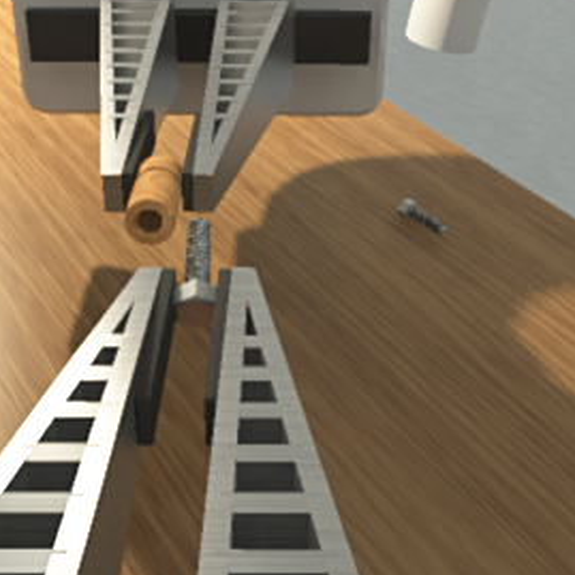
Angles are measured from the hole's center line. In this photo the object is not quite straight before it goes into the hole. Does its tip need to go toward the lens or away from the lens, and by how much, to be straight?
Away from the lens, 13°
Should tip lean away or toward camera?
away
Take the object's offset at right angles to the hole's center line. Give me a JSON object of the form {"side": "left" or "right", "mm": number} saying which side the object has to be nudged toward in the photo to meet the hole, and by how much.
{"side": "left", "mm": 10.0}
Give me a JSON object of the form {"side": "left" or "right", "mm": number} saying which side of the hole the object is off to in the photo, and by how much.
{"side": "right", "mm": 10.0}
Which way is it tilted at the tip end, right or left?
left
